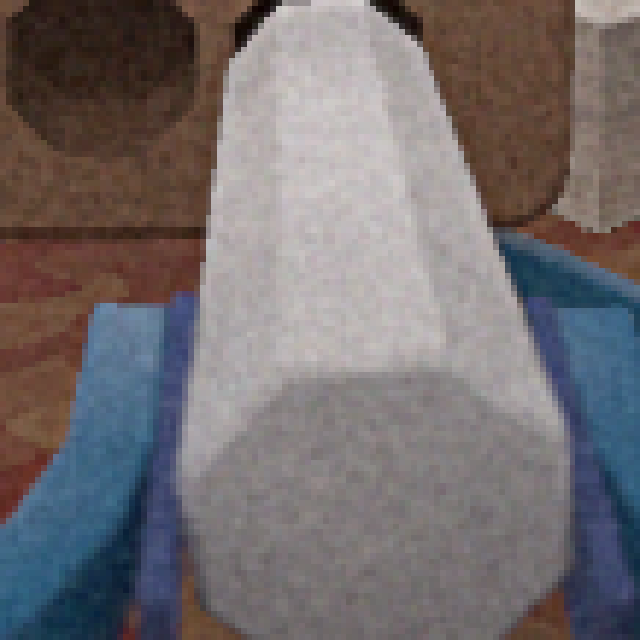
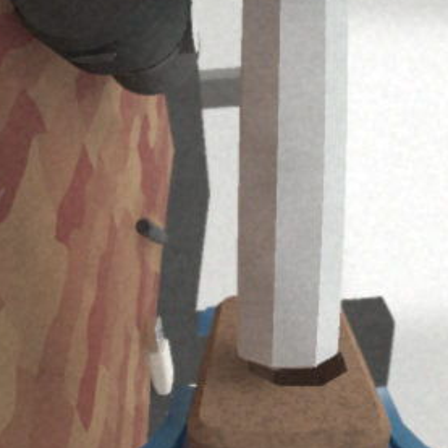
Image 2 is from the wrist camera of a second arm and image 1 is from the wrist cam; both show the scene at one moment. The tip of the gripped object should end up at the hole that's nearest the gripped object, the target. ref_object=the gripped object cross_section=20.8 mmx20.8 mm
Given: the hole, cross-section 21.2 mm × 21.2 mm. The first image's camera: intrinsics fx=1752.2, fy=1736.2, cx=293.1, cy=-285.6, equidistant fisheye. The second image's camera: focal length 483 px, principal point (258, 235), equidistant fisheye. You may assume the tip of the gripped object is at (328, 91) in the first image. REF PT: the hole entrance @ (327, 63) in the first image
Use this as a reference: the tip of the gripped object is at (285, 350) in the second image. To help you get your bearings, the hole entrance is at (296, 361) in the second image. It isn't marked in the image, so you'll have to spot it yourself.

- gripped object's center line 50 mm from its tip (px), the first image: (345, 238)
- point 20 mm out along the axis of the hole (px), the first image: (349, 108)
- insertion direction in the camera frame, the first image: [-0.09, -0.03, 1.00]
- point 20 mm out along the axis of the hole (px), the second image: (301, 274)
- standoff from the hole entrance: 2.6 mm
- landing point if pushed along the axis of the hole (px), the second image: (285, 361)
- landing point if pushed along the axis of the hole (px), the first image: (326, 85)
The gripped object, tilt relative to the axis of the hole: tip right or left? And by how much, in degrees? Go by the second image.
0°
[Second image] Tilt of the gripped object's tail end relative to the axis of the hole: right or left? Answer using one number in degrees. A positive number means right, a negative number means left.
0
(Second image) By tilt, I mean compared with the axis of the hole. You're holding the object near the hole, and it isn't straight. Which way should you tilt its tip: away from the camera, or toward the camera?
away
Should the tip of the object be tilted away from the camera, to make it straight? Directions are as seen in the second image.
Yes
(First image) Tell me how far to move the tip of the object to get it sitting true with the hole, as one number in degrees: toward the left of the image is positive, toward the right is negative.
5°
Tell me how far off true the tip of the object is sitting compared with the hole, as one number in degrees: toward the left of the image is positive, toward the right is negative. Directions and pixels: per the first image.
-5°
